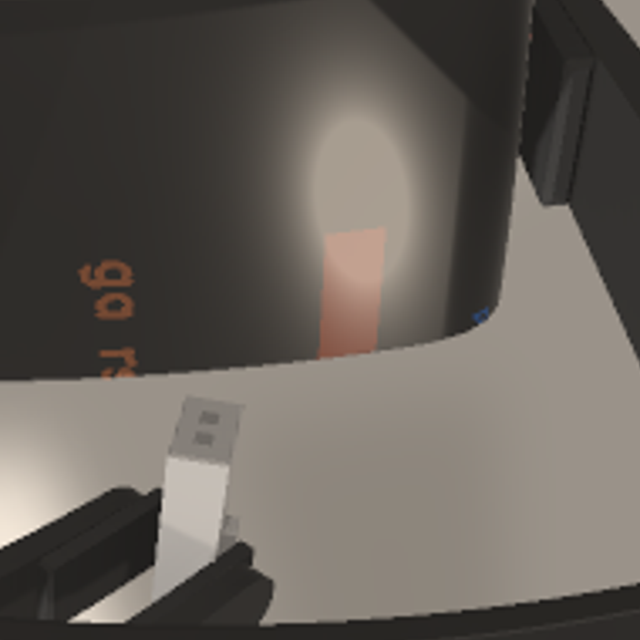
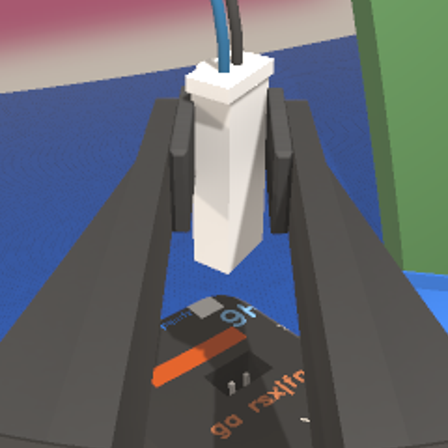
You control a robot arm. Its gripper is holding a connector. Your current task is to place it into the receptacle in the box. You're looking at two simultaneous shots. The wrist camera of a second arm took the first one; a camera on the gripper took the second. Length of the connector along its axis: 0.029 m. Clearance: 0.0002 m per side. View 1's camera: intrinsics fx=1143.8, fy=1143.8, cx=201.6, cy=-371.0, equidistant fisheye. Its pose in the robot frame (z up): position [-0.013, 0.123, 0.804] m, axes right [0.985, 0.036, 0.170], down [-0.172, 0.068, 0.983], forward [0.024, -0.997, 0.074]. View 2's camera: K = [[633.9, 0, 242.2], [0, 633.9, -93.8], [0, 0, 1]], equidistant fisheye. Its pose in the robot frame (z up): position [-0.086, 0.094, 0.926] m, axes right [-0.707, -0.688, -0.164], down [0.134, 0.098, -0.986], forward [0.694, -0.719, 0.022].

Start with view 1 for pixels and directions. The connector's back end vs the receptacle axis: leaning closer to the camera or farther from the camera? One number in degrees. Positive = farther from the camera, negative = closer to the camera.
0
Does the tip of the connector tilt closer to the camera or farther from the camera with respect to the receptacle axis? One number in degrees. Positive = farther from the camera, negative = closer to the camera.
0
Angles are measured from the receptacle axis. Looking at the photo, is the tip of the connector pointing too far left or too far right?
It's pointing too far right.
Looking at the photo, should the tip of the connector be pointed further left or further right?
It should be pointed further left.
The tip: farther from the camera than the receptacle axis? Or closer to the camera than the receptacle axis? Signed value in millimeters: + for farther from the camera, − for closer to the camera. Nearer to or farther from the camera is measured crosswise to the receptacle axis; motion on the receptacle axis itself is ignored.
0.9
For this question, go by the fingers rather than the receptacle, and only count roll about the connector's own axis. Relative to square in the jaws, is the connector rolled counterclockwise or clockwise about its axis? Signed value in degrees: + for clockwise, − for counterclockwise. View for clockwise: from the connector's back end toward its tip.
32
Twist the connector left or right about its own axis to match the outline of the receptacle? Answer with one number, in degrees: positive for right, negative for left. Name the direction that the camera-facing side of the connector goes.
18
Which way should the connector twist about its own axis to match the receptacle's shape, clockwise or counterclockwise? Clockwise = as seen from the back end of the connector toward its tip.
Clockwise
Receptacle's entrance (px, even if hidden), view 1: (193, 223)
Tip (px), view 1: (207, 428)
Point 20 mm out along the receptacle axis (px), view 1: (194, 400)
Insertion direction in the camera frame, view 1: [0.00, -1.00, -0.07]
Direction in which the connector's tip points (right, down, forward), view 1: [0.08, -0.99, -0.06]
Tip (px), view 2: (229, 251)
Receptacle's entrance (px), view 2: (238, 372)
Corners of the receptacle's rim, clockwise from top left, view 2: (203, 376), (248, 350), (273, 367), (227, 396)
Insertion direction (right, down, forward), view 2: [0.04, 0.99, 0.09]
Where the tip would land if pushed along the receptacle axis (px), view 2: (237, 366)
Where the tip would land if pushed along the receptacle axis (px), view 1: (206, 217)
